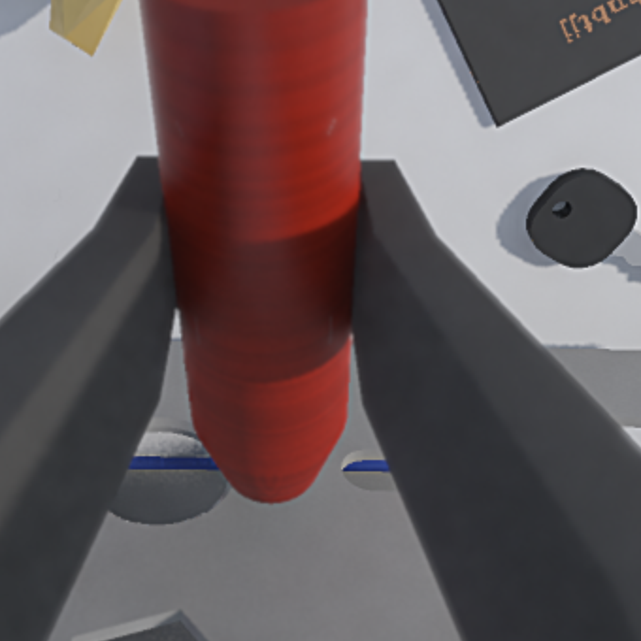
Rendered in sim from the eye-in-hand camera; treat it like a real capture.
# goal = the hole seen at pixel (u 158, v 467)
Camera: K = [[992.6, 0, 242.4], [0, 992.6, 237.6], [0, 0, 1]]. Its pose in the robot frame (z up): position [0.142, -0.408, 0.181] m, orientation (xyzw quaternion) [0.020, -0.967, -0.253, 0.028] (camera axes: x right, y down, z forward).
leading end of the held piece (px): (271, 461)
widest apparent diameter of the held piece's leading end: 96 px
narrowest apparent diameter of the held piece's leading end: 81 px
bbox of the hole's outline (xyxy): [87, 422, 228, 519]
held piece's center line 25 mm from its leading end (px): (267, 364)
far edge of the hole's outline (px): (163, 421)
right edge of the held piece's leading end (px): (319, 461)
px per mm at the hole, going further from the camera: 3.9
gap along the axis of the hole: 9 mm
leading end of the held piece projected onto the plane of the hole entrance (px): (267, 504)
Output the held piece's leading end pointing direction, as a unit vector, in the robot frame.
[-0.10, 0.97, -0.23]
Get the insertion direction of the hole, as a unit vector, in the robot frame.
[0.00, 1.00, 0.00]
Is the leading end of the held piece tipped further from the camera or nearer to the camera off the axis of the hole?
further
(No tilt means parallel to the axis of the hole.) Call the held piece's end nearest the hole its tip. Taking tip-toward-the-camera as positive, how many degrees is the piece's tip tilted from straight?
-13 degrees
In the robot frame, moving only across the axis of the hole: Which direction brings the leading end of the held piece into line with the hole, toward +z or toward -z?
-z
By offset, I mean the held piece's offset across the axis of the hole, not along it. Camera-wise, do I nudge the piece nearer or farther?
farther
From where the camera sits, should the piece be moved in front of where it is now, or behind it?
behind
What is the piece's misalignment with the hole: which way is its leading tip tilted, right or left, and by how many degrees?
Right, 5 degrees
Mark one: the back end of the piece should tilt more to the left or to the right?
right
